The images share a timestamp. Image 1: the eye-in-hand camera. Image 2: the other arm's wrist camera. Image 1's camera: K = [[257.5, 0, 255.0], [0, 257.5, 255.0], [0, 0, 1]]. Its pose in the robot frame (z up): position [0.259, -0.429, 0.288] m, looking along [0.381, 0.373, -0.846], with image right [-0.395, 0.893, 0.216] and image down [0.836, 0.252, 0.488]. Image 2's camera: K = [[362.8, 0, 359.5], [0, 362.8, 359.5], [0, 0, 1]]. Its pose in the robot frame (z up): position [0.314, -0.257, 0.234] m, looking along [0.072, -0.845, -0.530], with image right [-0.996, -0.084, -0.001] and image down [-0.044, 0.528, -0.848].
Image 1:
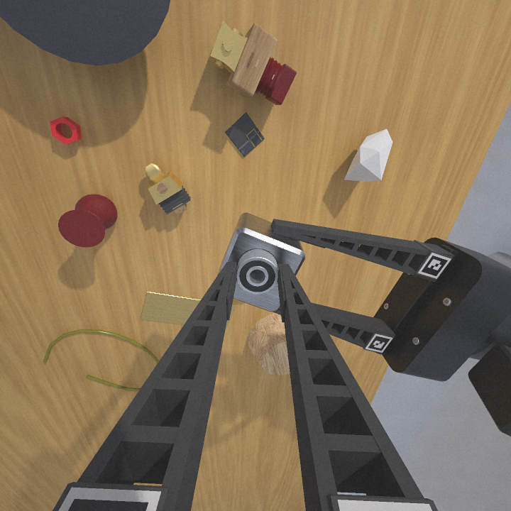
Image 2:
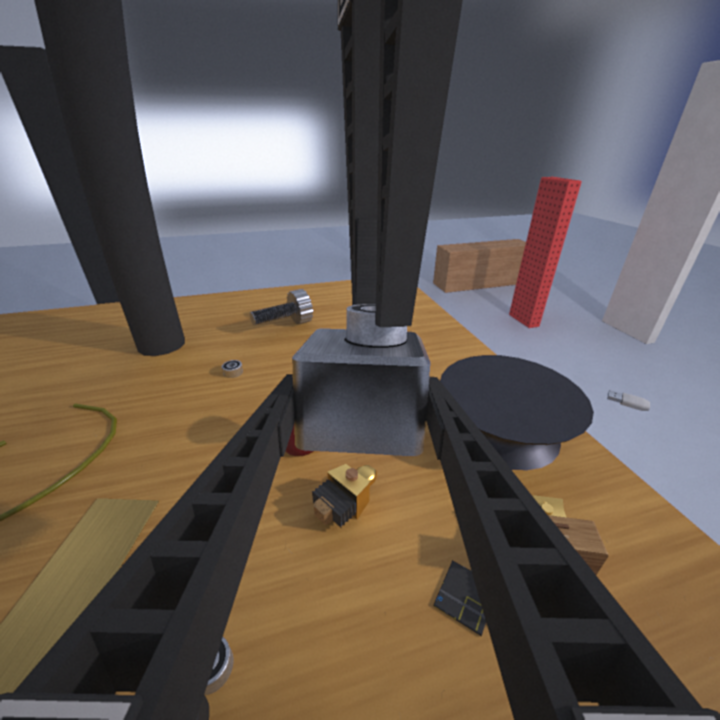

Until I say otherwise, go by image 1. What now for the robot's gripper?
It's lined up and straight, so slide it straight in.
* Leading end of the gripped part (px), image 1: (257, 267)
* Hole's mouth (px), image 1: (257, 267)
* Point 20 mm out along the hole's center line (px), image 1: (256, 285)
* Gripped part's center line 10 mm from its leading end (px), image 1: (257, 276)
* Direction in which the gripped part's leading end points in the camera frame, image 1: [0.02, -0.40, 0.92]
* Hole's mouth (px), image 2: (375, 339)
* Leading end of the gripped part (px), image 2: (376, 337)
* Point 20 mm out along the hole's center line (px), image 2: (377, 284)
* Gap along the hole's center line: 0.8 mm
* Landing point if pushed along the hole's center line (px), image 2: (376, 339)
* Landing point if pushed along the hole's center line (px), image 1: (257, 266)
